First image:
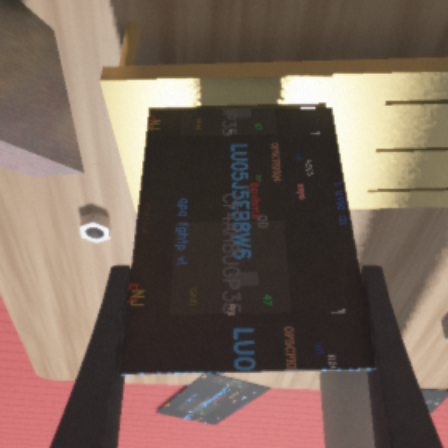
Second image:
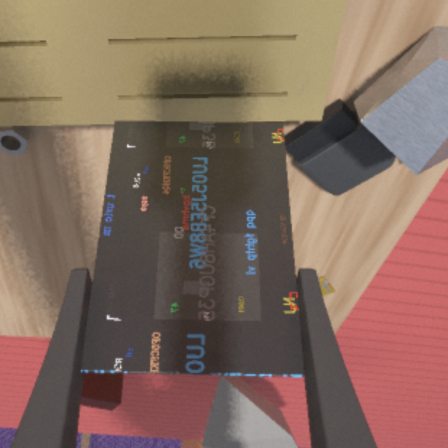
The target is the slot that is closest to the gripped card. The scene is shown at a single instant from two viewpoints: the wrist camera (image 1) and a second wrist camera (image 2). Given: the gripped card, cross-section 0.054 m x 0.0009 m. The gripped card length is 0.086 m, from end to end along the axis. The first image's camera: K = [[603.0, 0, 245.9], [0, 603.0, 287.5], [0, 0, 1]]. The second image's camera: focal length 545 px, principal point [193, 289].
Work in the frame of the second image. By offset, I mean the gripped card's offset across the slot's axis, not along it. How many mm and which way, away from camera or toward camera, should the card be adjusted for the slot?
5 mm toward the camera.
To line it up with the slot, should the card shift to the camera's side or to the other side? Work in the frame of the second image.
the camera's side
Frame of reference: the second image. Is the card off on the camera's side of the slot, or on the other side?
the other side
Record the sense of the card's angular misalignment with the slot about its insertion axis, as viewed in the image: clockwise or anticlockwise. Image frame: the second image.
clockwise
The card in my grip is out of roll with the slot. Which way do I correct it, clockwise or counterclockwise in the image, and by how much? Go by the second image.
Counterclockwise, by 2°.
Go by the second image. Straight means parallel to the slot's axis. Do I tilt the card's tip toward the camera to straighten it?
No.
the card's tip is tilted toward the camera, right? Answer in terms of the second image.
yes
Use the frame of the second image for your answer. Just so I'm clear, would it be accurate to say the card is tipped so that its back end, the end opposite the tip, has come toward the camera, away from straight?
No
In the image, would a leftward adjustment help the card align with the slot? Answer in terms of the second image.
No
